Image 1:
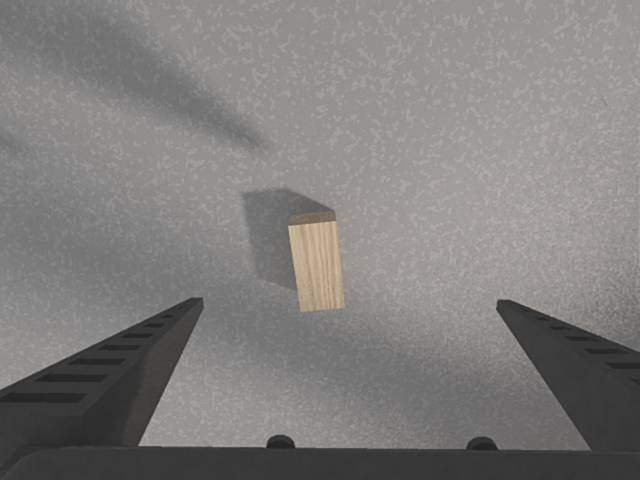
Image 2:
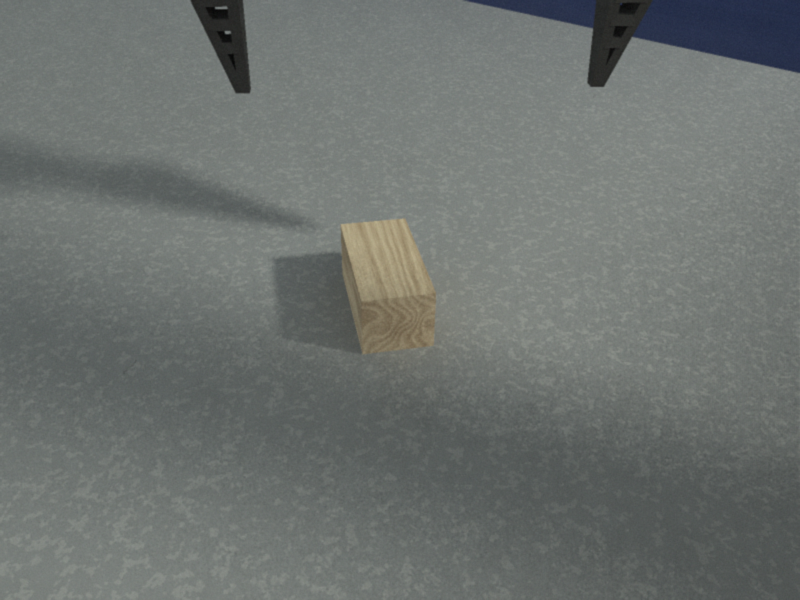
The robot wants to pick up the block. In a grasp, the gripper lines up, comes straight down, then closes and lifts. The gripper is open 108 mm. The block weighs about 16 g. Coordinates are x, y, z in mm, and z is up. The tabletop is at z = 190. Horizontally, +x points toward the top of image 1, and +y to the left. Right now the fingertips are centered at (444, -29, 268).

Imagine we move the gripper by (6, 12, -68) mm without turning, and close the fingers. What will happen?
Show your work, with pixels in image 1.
Open fingertips: (220, 232) and (417, 233)
Their height above the table: 10 mm
Way in: clear.
The fingers overlap it by 12 mm from their tips.
Width at the pads: 24 mm
Once gripped, the pads press on it head-on.
Weight: about 16 g
Center of mass: (318, 260), 16 mm horizontally from the middle of where it's gripped
The pads can hold that.
Answer: It's held firmly, and lifts cleanly.

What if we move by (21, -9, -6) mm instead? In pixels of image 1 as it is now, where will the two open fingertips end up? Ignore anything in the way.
(226, 242) and (523, 244)

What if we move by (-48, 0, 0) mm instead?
(215, 405) and (478, 408)

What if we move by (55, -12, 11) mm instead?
(213, 153) and (588, 154)

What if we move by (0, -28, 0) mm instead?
(277, 302) and (572, 304)

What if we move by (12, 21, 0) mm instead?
(141, 272) and (442, 274)

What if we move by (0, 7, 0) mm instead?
(185, 302) and (478, 304)

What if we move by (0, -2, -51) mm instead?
(240, 253) and (454, 254)

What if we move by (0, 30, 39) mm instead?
(41, 373) and (449, 376)
